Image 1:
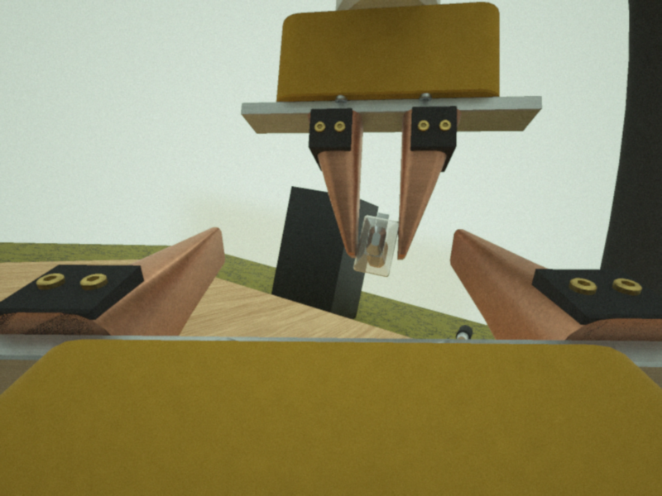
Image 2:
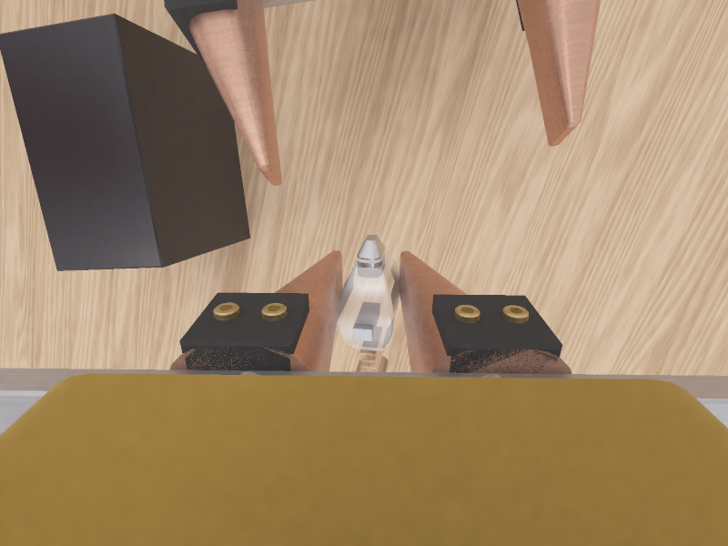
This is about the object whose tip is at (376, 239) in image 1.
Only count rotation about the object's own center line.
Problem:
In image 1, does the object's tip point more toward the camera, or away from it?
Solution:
toward

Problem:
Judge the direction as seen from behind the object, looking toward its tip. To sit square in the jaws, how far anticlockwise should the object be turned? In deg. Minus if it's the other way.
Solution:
-10
